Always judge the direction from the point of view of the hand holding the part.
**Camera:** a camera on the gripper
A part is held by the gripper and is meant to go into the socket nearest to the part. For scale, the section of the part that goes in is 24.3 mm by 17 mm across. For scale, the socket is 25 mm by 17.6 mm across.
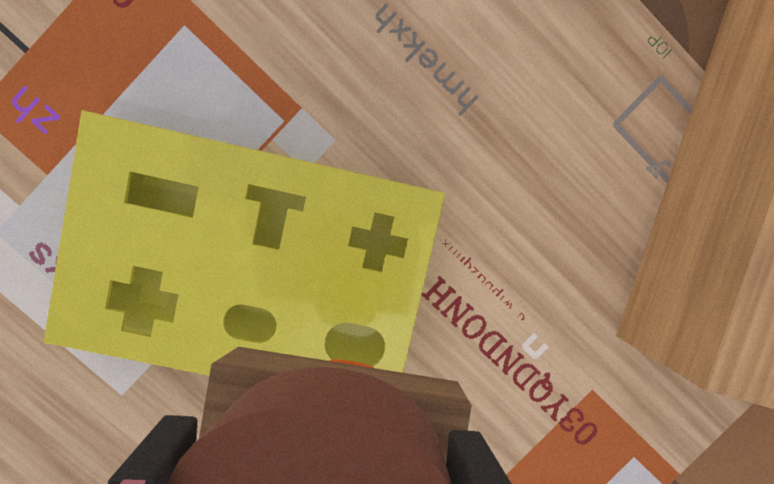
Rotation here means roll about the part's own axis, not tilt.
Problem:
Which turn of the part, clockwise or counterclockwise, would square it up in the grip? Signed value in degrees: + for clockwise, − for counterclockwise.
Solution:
-4.5
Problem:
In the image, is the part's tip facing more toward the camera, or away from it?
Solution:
away
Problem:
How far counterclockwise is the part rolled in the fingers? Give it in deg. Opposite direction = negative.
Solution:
-4.5
